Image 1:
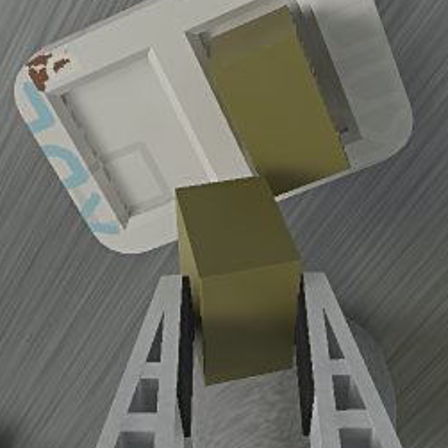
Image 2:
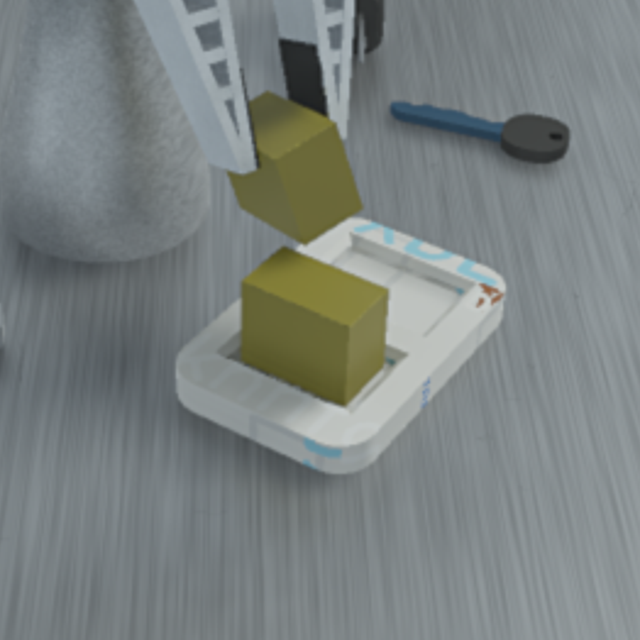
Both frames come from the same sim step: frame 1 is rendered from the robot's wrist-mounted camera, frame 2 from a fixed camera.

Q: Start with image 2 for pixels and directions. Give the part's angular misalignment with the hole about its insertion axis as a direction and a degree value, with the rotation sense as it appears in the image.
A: clockwise 22 deg

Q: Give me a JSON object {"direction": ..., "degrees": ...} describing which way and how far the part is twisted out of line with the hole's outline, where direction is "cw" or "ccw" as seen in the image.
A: {"direction": "cw", "degrees": 22}

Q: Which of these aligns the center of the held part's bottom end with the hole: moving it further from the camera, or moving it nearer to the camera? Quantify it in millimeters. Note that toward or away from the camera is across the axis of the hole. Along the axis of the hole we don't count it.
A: further, 2.2 mm

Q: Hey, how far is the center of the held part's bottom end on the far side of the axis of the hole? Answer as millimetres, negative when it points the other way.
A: -2.2

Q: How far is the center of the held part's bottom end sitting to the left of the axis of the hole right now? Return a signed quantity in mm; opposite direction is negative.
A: 20.0

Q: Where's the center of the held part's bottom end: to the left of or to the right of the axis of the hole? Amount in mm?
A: left, 20.0 mm

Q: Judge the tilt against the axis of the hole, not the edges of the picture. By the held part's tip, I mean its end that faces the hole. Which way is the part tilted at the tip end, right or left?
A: Right

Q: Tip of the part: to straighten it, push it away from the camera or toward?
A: Away

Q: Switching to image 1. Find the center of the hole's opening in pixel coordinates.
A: (137, 144)

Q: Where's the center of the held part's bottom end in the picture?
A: (220, 236)

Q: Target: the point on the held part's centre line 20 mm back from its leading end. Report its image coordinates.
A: (247, 318)

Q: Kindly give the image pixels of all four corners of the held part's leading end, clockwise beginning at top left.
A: (174, 187), (263, 173), (259, 279), (181, 293)

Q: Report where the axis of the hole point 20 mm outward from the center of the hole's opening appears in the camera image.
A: (123, 188)

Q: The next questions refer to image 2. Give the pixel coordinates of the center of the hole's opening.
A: (386, 282)

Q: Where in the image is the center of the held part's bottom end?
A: (300, 209)

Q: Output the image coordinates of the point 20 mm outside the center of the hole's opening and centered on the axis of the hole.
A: (391, 210)

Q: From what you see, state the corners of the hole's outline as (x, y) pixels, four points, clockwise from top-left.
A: (305, 280), (351, 238), (466, 284), (422, 329)

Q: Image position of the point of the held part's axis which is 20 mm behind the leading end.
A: (273, 131)

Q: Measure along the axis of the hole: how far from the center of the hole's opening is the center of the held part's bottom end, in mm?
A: 20.4 mm

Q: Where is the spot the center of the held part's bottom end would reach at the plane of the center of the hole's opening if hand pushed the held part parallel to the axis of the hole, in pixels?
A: (298, 283)

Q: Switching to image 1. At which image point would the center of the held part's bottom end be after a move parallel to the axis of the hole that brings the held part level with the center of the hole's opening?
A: (221, 187)
